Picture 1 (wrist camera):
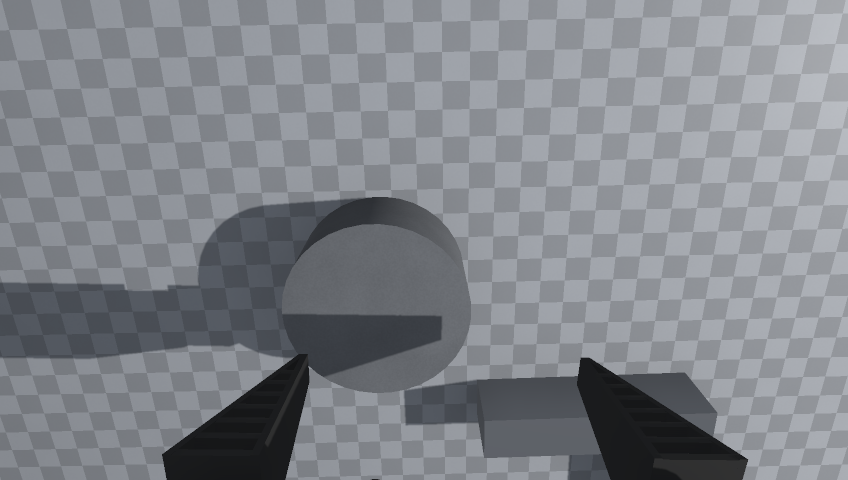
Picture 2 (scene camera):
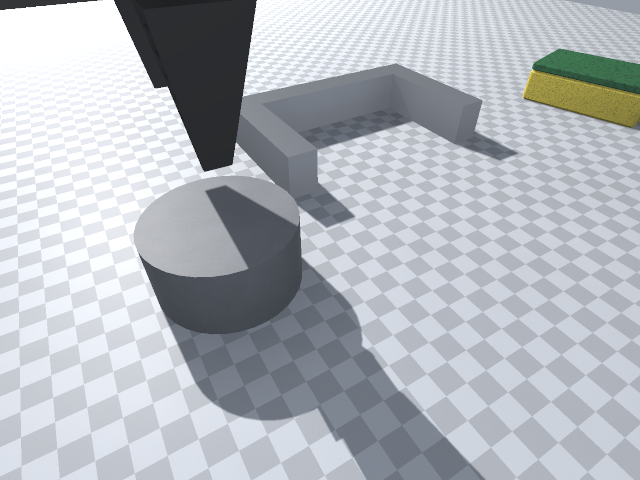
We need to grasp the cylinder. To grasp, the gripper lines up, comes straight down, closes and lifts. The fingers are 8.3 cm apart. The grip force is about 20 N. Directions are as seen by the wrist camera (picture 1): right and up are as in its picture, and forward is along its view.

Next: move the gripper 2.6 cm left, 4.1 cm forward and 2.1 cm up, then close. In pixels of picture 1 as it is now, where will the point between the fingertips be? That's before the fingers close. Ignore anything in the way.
(372, 289)

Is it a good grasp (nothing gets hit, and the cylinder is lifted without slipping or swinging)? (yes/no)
yes

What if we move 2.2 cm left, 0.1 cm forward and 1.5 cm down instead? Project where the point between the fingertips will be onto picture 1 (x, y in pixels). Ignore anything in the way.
(371, 416)

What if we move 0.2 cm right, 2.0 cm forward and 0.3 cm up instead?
(447, 347)

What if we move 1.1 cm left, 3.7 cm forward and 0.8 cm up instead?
(412, 323)

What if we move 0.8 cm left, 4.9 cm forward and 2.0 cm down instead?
(419, 389)

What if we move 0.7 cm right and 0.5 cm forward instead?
(466, 365)

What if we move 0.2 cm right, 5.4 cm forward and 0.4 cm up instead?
(443, 327)

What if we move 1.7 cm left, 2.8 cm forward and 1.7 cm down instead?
(394, 398)

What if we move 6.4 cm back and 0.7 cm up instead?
(457, 414)
